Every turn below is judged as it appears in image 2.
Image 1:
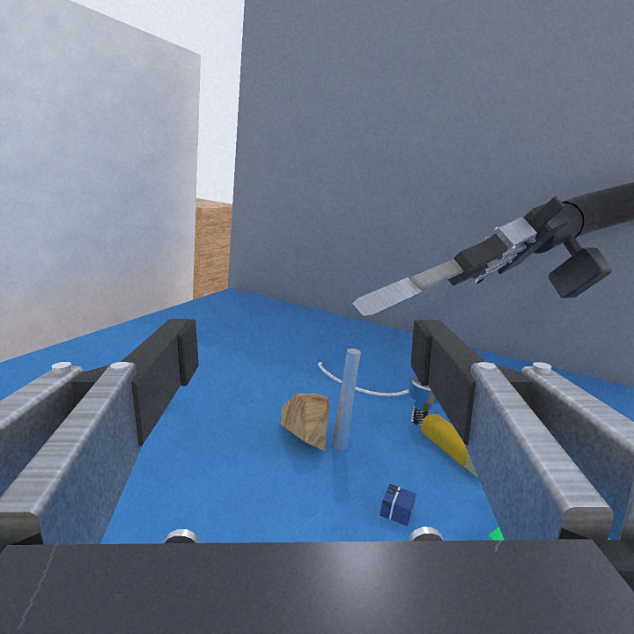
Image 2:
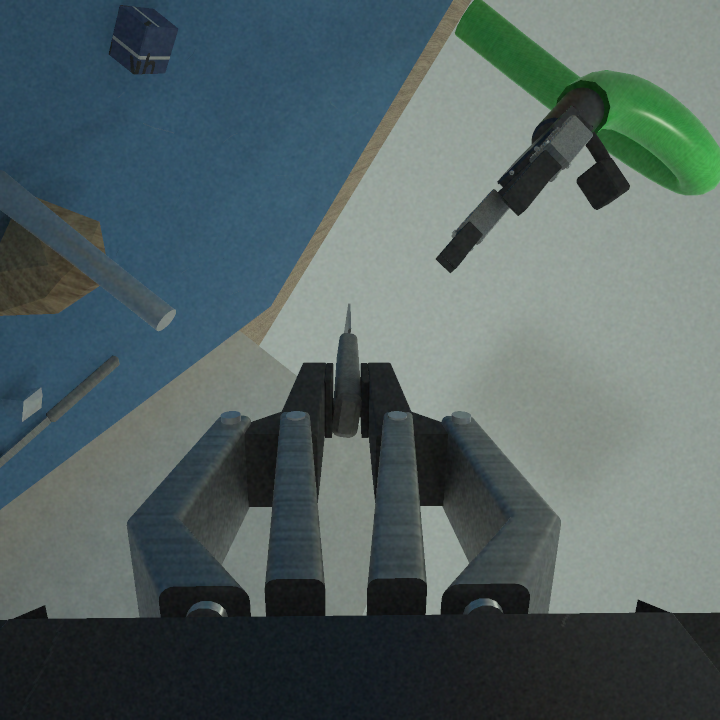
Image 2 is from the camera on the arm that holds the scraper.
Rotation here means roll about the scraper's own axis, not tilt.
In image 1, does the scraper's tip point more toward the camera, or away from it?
toward
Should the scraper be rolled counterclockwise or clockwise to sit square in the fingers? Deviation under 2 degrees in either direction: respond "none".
counterclockwise
